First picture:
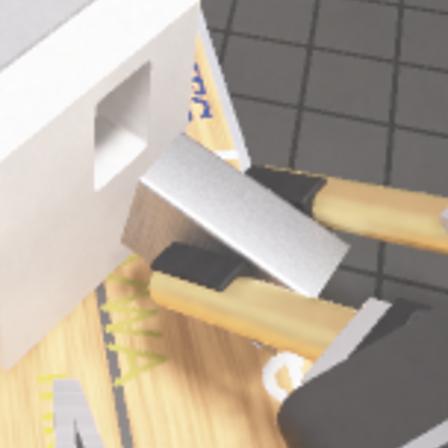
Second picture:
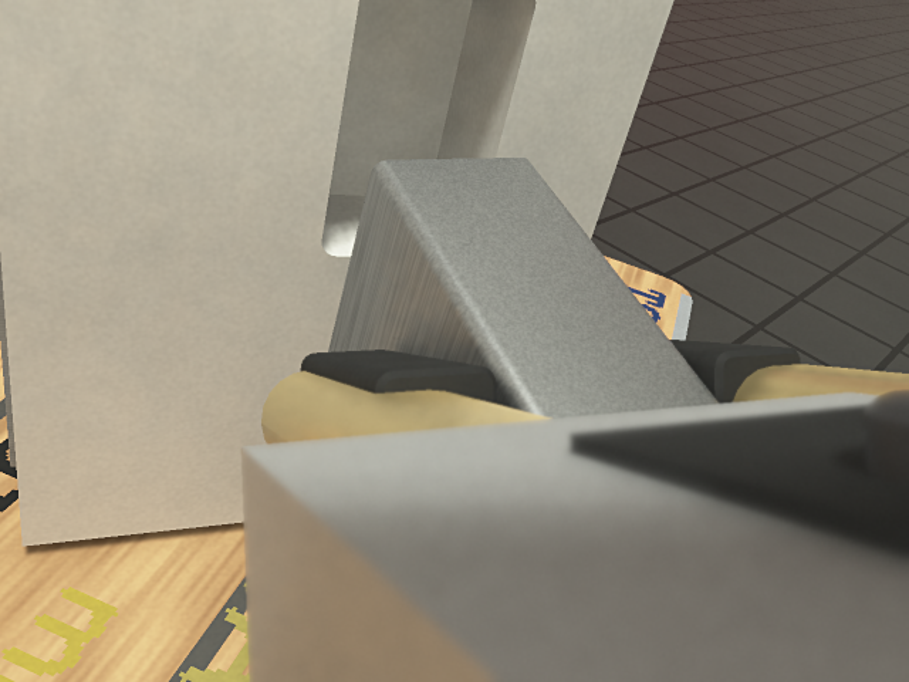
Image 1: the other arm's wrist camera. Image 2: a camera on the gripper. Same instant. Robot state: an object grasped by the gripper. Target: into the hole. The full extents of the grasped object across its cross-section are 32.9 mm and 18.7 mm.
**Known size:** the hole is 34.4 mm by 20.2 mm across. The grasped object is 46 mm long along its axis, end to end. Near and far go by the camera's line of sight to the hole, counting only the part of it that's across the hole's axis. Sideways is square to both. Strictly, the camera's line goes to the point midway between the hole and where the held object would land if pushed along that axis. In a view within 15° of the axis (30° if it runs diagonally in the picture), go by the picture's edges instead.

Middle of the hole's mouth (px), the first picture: [122, 127]
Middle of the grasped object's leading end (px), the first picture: [150, 188]
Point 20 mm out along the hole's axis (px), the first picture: [186, 172]
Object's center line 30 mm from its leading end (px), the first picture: [254, 261]
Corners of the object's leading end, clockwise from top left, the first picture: [183, 128], [160, 194], [119, 244], [138, 180]
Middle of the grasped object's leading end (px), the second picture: [419, 279]
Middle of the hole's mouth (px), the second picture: [424, 129]
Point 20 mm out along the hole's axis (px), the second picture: [488, 210]
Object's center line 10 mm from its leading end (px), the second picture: [455, 339]
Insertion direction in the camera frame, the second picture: [-0.34, -0.58, 0.73]
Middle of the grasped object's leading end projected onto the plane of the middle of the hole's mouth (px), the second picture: [392, 233]
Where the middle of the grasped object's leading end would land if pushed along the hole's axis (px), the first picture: [117, 164]
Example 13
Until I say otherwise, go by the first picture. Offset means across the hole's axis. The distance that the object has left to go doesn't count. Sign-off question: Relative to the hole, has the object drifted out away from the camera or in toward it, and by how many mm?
Out away from the camera, 11.2 mm
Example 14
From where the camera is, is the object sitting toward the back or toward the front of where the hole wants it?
back
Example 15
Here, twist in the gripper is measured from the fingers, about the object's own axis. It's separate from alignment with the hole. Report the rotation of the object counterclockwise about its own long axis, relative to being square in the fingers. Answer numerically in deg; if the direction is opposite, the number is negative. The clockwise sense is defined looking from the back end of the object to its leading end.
-1
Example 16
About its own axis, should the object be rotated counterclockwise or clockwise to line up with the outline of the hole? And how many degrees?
Clockwise, 1°
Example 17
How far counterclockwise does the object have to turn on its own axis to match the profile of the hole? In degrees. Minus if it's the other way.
-1
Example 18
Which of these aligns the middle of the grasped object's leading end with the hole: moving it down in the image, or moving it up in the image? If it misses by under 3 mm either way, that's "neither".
Up
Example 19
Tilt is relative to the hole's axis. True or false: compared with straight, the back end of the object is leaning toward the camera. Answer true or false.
false
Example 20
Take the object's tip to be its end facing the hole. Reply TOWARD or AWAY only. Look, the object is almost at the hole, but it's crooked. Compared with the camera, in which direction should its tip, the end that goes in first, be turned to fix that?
AWAY
